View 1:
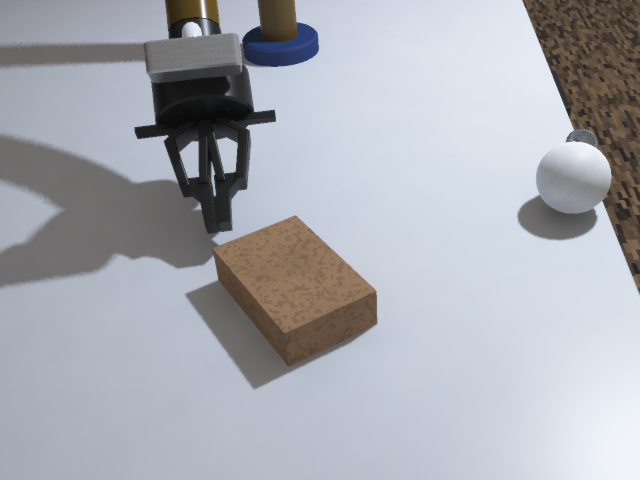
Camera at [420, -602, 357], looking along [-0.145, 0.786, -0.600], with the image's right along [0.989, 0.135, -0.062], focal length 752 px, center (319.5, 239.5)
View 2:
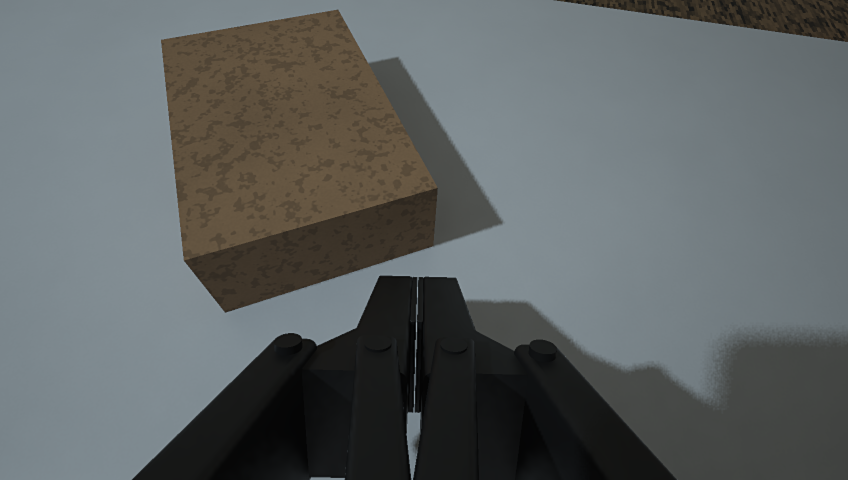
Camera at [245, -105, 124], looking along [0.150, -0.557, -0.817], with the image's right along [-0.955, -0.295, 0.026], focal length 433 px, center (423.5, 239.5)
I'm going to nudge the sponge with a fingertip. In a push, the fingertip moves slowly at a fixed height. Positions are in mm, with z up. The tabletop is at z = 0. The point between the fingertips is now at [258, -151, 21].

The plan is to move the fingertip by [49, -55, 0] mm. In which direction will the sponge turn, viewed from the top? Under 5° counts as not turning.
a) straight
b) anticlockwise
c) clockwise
b
